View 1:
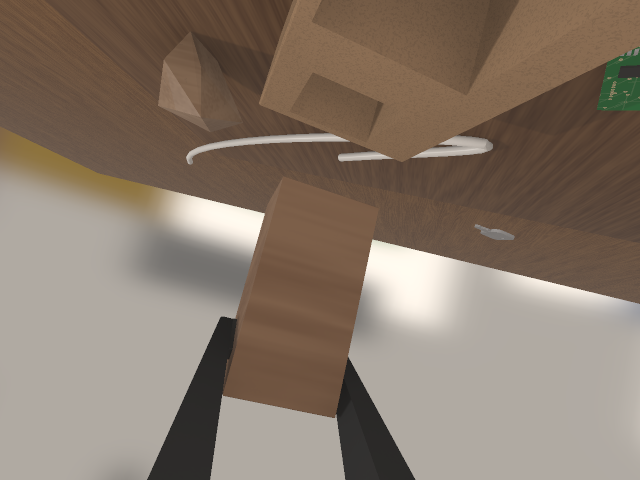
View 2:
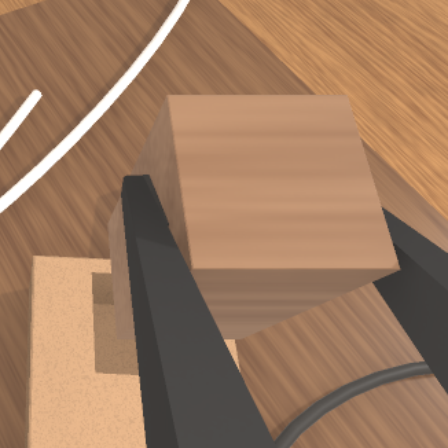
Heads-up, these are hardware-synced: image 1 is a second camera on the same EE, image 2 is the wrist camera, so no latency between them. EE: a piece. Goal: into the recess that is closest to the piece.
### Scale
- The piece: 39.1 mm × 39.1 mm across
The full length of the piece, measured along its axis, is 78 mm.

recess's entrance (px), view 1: (343, 112)
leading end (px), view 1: (318, 205)
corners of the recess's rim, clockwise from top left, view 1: (312, 72), (407, 113), (366, 142), (289, 111)
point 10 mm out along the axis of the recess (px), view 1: (337, 133)
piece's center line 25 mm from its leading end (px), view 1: (304, 261)
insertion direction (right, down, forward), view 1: [0.27, -0.95, 0.13]
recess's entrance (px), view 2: (145, 322)
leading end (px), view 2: (170, 279)
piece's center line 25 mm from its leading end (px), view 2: (194, 256)
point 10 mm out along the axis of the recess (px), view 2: (150, 314)
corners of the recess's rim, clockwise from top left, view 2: (91, 272), (190, 276), (204, 378), (95, 373)
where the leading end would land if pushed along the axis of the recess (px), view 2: (142, 321)
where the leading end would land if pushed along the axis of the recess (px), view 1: (345, 113)

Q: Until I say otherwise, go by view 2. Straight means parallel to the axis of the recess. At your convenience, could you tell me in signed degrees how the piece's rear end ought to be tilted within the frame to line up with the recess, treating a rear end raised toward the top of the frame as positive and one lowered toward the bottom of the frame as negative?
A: +7°

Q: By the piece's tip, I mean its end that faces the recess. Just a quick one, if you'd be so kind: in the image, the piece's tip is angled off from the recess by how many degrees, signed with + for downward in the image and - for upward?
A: -7°

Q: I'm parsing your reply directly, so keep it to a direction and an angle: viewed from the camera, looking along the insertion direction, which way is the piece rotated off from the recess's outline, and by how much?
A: counterclockwise 3°

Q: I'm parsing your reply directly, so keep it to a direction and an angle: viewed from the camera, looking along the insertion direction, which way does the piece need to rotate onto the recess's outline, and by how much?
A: clockwise 3°

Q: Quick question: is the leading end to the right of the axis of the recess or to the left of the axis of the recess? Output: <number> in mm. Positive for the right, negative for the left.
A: -1

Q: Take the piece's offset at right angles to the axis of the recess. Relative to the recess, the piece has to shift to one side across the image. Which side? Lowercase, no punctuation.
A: right
